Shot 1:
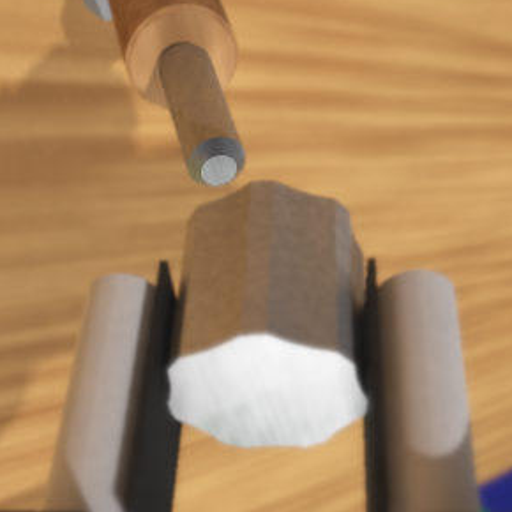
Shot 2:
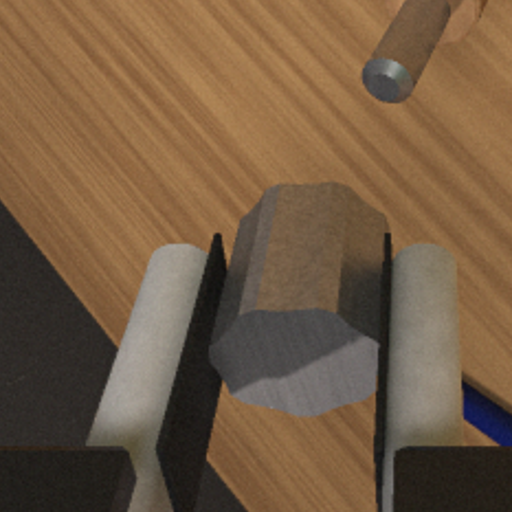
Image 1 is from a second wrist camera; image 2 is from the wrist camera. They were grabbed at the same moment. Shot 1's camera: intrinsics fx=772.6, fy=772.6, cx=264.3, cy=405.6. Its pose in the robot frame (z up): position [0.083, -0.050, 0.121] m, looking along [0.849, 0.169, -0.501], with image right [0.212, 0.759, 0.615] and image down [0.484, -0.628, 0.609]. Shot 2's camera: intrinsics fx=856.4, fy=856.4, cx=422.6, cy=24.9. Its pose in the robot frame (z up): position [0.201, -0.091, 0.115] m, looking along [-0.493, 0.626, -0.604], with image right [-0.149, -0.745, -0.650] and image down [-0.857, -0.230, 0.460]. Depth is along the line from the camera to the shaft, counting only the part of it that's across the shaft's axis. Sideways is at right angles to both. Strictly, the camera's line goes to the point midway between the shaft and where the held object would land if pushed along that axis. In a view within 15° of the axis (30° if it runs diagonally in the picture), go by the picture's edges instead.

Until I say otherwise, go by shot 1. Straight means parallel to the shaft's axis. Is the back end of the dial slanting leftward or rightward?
It slants leftward.
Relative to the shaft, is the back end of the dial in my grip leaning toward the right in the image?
No
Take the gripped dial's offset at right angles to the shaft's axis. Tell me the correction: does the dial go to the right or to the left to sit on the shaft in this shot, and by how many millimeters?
To the left, 3 millimeters
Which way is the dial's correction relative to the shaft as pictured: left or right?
Left
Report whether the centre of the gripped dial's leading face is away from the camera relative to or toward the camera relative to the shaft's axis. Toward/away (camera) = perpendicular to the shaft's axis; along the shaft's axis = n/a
Toward
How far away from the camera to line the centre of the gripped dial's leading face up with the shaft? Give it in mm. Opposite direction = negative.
6
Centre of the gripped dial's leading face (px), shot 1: (272, 248)
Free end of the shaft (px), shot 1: (219, 170)
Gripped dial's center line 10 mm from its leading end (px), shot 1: (268, 335)
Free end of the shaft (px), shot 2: (383, 87)
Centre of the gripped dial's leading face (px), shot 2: (315, 233)
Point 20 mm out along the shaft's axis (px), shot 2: (322, 196)
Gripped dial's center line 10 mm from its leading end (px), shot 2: (304, 307)
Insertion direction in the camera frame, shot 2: [0.29, -0.51, 0.81]
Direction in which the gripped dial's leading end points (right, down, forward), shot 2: [0.00, -0.54, 0.84]
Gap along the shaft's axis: 19 mm
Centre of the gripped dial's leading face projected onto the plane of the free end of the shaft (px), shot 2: (373, 126)
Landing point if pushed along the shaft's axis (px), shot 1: (226, 118)
